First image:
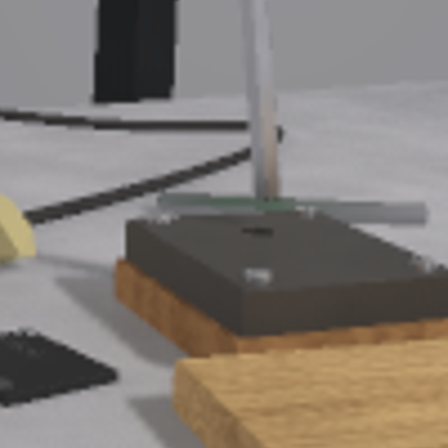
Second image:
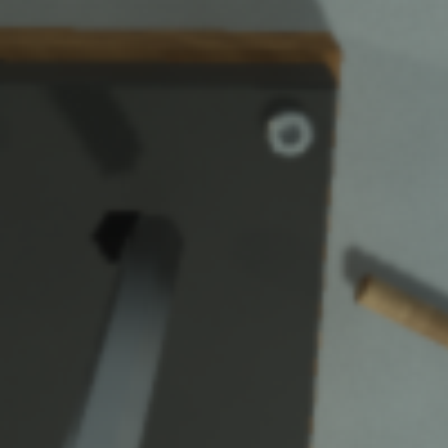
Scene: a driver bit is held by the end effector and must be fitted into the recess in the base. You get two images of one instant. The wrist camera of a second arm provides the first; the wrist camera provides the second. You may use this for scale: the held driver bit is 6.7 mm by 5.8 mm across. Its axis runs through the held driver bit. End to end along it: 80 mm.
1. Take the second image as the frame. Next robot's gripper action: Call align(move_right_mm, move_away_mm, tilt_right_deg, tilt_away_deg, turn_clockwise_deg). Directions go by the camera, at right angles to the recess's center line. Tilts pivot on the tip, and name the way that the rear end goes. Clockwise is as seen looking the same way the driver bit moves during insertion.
align(-3.8, 2.1, 9, -1, 0)
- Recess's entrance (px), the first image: [257, 231]
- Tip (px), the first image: [267, 197]
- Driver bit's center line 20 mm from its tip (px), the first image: [261, 109]
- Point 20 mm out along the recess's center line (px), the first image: [261, 141]
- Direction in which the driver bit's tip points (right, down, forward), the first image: [0.07, 0.99, 0.08]
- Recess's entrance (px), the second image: [123, 236]
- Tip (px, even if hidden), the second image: [156, 237]
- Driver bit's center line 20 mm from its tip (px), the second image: [136, 311]
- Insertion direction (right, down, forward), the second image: [-0.04, -0.44, 0.90]
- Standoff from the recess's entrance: 7 mm
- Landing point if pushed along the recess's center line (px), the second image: [153, 216]
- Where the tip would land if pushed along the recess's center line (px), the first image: [266, 227]
